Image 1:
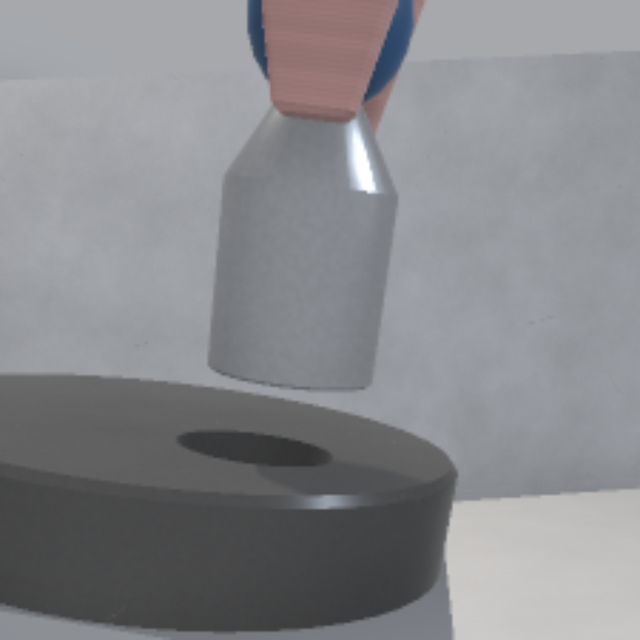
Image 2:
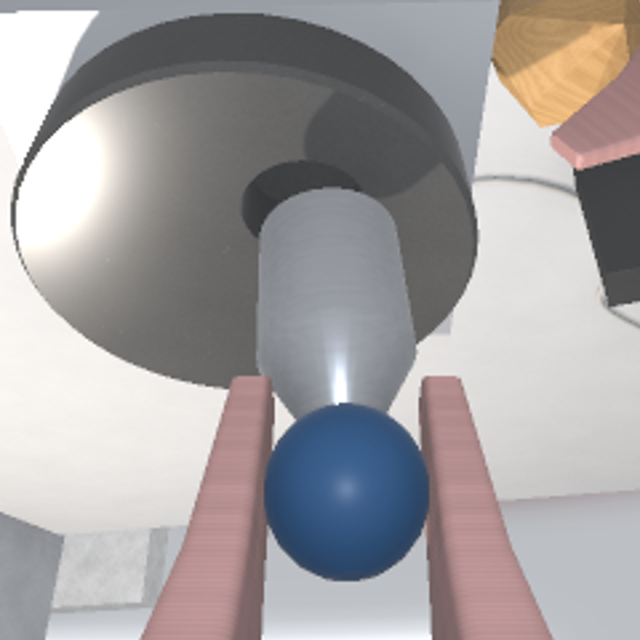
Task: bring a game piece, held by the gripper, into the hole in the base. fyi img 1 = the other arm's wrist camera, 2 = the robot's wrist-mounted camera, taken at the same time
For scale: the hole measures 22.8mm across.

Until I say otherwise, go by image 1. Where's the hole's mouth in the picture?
[255, 447]
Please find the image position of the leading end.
[289, 375]
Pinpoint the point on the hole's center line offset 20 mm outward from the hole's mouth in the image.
[272, 305]
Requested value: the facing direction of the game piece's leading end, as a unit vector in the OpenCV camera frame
[-0.12, 0.94, 0.33]
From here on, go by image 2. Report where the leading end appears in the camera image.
[328, 238]
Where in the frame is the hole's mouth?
[304, 210]
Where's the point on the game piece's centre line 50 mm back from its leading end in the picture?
[350, 548]
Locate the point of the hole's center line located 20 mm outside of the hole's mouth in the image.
[302, 294]
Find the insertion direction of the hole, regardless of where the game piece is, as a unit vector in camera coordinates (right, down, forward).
[-0.03, -0.70, 0.71]
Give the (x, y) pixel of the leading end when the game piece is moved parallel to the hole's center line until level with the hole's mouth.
[327, 192]
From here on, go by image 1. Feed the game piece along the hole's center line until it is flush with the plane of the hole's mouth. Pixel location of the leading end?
[279, 457]
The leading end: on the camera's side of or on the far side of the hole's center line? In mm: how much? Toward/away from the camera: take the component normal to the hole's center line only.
Camera's side, 5 mm
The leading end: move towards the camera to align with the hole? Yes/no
No
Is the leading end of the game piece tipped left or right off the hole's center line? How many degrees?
Right, 1°
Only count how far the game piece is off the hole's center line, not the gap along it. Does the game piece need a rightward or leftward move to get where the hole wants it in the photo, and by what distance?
Leftward, 4 mm
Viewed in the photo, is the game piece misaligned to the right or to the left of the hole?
Right
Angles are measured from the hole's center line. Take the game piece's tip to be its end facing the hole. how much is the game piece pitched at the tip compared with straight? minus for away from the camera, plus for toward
-2°
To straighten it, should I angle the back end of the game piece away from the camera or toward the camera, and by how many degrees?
Away from the camera, 2 degrees
